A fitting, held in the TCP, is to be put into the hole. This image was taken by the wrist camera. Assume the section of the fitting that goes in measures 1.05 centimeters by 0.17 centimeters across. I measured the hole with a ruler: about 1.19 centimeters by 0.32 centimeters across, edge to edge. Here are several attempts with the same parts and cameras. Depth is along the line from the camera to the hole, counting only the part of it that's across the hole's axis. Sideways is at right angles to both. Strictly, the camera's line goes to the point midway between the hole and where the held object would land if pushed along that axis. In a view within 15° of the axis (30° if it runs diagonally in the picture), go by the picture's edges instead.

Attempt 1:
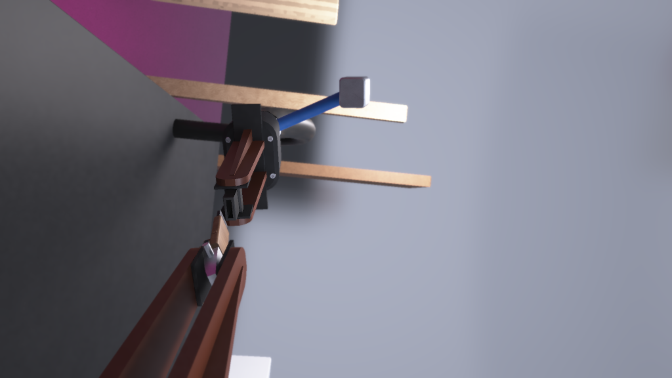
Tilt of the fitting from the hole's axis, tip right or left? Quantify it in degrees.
left, 5.7 degrees

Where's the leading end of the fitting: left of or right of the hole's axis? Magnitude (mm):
left, 2.0 mm

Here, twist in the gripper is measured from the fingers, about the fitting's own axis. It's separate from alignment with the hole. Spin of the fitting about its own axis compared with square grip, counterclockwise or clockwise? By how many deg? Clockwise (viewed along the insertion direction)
counterclockwise, 16.6 degrees

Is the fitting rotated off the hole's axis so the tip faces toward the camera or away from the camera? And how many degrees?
away, 5.2 degrees

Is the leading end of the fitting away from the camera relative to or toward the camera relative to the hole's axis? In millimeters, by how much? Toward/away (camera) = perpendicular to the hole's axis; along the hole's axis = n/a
away, 1.7 mm

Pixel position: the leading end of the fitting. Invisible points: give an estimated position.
[222, 217]

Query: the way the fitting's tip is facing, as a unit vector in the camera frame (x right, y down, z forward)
[-0.22, -0.30, 0.93]

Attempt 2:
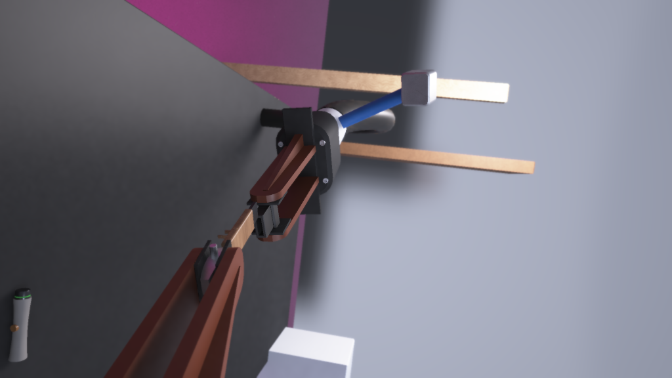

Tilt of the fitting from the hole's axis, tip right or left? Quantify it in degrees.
left, 1.8 degrees

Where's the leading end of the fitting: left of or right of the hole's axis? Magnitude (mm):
left, 7.6 mm

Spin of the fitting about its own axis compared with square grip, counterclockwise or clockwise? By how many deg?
counterclockwise, 0.1 degrees

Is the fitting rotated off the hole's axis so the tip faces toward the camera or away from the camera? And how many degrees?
away, 1.3 degrees

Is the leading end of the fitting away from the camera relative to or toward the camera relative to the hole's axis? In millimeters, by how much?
toward, 9.5 mm

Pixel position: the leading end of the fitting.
[256, 208]

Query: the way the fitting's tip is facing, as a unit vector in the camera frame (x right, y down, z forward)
[0.10, -0.39, 0.91]

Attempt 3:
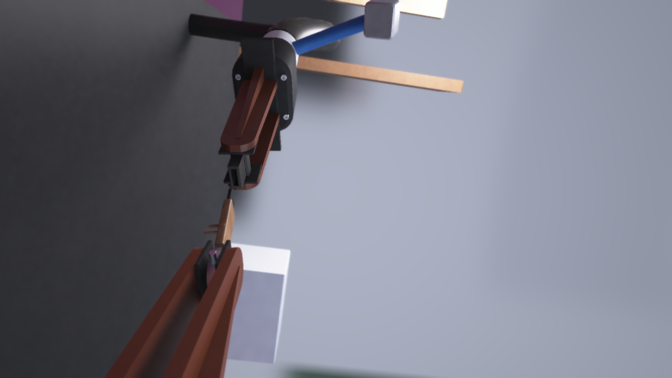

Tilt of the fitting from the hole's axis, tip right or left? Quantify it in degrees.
left, 4.2 degrees

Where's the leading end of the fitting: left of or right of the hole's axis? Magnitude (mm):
right, 1.5 mm

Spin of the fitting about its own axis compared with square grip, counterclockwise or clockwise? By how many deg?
counterclockwise, 0.1 degrees

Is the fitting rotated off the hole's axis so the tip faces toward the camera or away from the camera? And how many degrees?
away, 4.0 degrees

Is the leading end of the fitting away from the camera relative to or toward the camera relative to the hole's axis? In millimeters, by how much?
away, 5.5 mm

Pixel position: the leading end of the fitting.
[231, 194]

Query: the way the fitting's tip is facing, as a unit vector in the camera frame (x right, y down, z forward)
[-0.11, -0.55, 0.83]

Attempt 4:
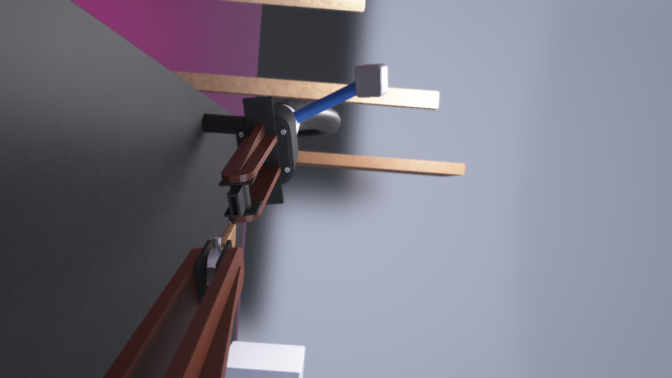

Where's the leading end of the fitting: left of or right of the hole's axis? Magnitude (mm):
right, 6.0 mm

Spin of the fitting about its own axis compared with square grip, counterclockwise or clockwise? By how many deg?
clockwise, 5.6 degrees

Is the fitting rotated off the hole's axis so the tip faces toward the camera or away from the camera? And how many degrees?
away, 13.0 degrees

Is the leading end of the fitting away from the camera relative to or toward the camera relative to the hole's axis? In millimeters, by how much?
away, 9.1 mm

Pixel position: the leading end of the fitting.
[234, 228]

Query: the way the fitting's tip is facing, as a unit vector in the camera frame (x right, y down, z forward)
[-0.12, -0.17, 0.98]

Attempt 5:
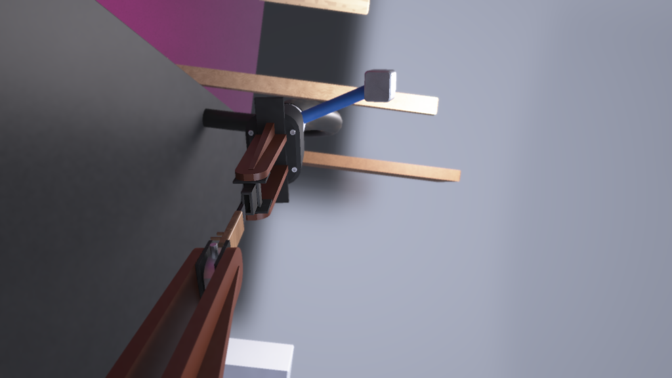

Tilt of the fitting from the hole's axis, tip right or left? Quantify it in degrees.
0.0 degrees

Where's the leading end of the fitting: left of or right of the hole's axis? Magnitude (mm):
0.0 mm

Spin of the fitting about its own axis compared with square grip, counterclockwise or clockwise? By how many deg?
0.0 degrees

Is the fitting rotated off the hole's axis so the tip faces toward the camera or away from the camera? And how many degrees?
0.0 degrees

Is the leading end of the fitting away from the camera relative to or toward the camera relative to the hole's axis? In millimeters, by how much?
0.0 mm

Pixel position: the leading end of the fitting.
[243, 211]

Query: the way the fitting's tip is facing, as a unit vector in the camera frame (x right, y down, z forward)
[-0.02, -0.37, 0.93]

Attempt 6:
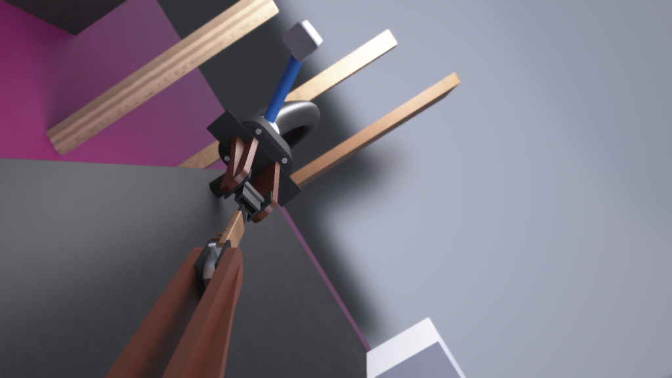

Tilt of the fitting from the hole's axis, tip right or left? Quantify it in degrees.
right, 6.8 degrees

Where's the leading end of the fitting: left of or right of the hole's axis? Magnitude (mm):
left, 1.4 mm

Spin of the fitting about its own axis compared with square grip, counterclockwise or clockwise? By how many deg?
counterclockwise, 3.2 degrees

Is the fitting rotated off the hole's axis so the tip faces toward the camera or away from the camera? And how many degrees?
toward, 4.9 degrees

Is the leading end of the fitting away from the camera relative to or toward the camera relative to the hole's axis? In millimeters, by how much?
away, 0.6 mm

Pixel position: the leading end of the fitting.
[243, 211]

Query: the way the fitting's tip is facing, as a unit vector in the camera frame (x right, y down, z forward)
[-0.02, -0.37, 0.93]

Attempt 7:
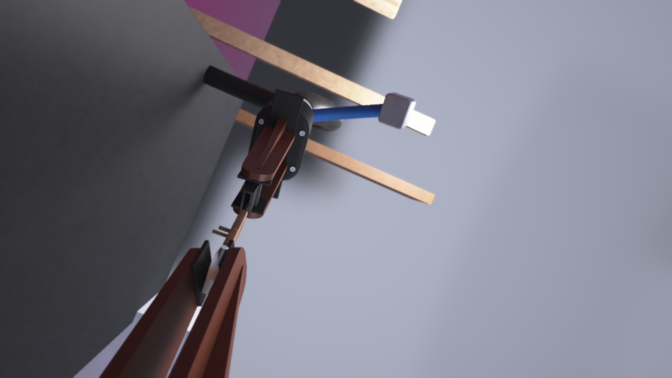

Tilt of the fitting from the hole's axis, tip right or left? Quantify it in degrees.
left, 0.4 degrees

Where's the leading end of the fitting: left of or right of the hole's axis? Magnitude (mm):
right, 2.0 mm

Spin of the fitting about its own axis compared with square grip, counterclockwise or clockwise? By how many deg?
clockwise, 23.0 degrees

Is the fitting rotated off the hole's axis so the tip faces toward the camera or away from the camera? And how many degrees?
away, 1.2 degrees

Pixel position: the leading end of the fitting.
[246, 209]

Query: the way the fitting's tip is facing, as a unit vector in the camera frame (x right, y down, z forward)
[0.00, -0.38, 0.92]
